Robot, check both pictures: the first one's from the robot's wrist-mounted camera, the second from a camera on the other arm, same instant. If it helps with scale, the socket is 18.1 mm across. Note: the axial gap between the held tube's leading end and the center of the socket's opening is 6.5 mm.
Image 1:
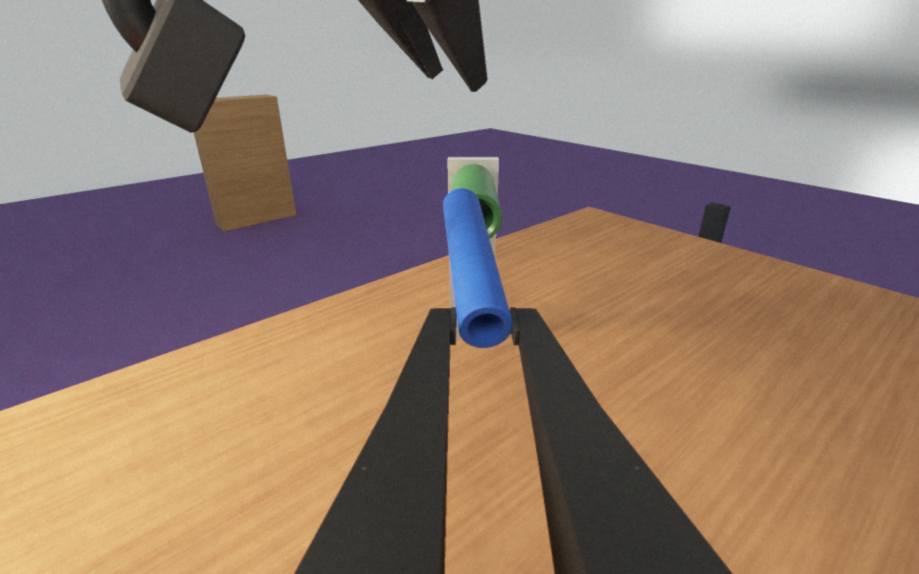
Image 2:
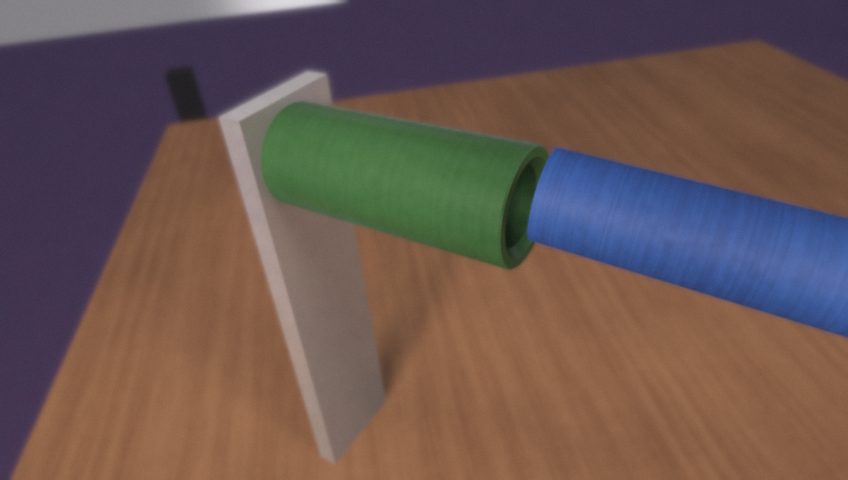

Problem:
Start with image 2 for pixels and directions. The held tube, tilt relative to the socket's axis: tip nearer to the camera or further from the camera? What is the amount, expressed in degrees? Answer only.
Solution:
7° nearer

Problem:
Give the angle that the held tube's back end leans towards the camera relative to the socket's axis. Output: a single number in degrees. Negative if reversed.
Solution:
-7

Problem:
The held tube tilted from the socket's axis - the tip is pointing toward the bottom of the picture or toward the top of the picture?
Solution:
up

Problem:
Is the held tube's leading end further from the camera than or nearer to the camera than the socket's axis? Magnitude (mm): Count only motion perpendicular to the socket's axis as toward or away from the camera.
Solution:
11.5 mm nearer
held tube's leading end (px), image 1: (461,205)
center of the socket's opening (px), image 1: (476,218)
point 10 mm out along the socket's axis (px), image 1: (476,225)
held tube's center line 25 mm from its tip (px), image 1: (465,228)
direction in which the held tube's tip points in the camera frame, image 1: [-0.08, -0.55, 0.83]
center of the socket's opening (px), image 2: (527,208)
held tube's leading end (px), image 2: (544,194)
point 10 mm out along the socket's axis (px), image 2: (574,219)
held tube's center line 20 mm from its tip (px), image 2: (655,225)
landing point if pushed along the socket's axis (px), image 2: (512,187)
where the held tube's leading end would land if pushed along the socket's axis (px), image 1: (461,201)

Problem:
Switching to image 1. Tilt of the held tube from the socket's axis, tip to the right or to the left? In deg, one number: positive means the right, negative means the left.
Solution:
-4

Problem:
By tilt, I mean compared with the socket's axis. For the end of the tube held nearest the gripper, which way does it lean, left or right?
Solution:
right

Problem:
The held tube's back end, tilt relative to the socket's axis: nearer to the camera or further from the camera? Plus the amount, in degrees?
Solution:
6° further

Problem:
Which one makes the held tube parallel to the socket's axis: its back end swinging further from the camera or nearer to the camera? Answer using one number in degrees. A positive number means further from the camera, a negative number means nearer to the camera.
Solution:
-6
